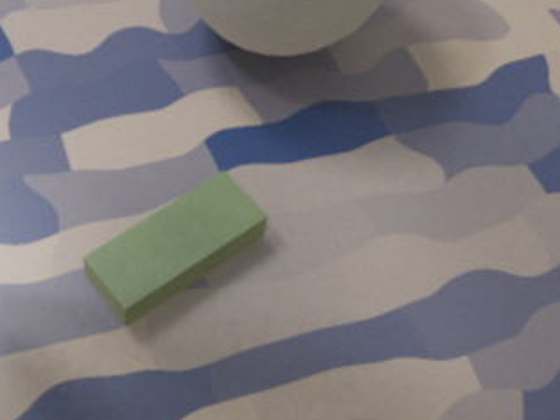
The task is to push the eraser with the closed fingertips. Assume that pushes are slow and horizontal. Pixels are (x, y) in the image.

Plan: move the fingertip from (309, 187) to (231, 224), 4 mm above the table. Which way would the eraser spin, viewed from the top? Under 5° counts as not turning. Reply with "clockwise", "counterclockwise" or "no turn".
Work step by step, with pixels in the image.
In the image, it goes mostly left.
The center of mass is at (176, 246).
The push's line passes through the center of mass.
Pushing left, through the center of mass, slides it with almost no turn.
Answer: no turn
